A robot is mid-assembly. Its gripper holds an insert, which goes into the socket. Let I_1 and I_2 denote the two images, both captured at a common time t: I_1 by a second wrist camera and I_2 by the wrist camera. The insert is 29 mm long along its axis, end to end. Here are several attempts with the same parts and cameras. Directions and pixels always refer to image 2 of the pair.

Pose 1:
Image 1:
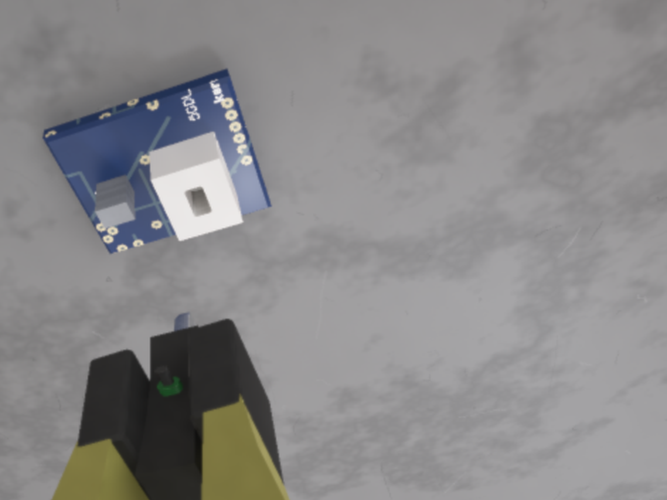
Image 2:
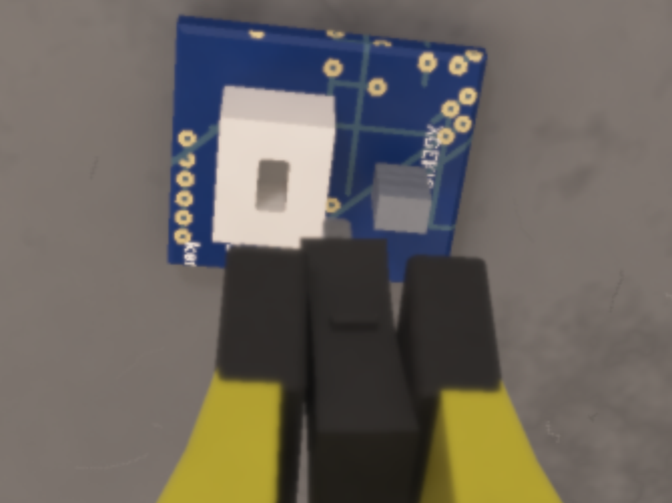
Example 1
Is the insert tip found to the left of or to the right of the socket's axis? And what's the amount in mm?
Right, 6 mm
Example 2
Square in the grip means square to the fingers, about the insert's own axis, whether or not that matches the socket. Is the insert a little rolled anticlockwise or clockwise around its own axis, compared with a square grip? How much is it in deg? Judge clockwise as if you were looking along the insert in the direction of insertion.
0 degrees
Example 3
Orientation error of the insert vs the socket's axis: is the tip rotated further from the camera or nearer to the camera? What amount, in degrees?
Nearer, 8 degrees
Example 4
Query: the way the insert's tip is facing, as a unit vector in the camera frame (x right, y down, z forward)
[-0.11, -0.67, 0.74]

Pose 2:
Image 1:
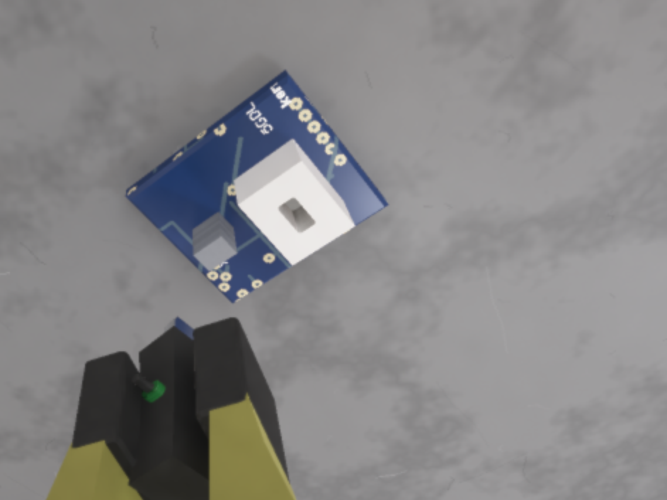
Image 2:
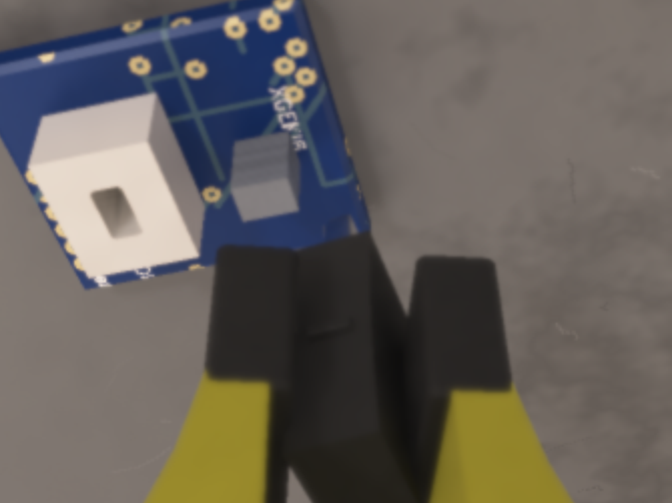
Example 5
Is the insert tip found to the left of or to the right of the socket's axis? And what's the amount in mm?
Right, 22 mm
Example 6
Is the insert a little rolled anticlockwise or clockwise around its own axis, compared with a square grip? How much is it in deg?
Anticlockwise, 23 degrees
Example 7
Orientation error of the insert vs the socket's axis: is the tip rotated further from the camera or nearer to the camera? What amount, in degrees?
0 degrees
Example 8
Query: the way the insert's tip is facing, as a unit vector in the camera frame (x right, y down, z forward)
[-0.05, -0.69, 0.72]

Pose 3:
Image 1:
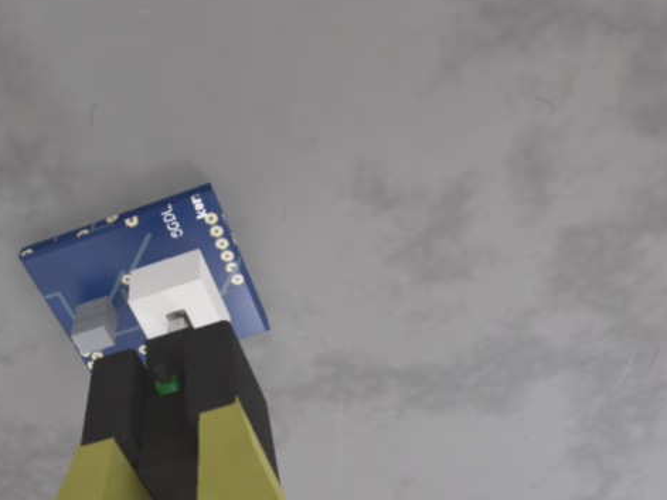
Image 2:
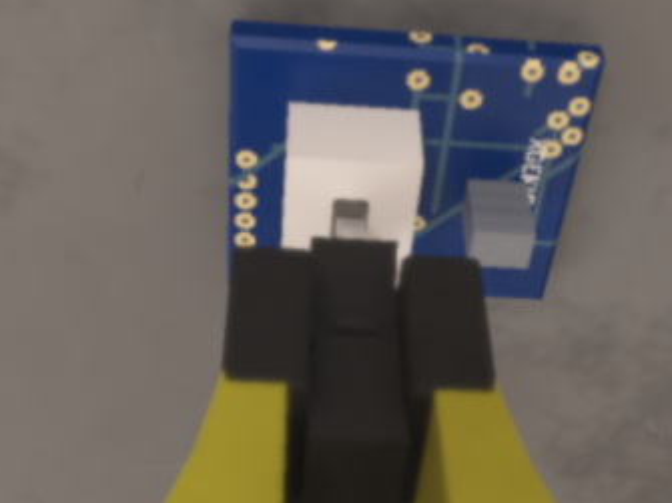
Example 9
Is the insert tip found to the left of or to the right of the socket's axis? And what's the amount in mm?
0 mm
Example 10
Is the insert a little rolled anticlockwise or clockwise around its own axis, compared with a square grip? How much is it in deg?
0 degrees
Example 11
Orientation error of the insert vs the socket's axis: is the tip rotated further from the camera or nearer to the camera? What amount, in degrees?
0 degrees
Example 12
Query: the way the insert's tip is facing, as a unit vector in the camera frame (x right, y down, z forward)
[-0.04, -0.69, 0.72]
